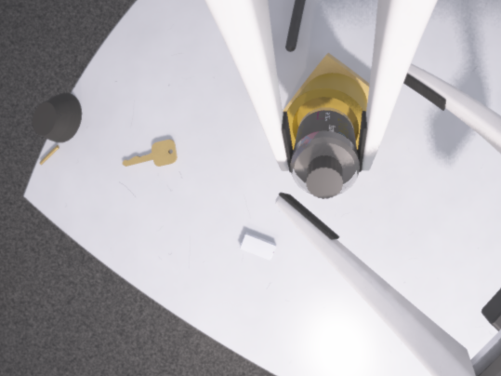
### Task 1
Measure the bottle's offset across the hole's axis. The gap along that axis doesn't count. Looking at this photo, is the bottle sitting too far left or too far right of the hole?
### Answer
It's sitting too far right.
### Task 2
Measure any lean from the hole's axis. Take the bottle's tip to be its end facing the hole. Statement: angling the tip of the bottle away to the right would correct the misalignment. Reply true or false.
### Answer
true
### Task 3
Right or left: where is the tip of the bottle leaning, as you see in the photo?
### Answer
left
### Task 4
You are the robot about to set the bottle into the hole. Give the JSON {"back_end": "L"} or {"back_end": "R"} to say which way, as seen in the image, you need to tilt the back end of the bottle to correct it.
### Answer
{"back_end": "L"}
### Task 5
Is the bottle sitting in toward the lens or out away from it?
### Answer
in
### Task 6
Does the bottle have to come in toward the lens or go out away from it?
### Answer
out
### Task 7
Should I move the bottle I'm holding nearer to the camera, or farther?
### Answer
I should move it farther.
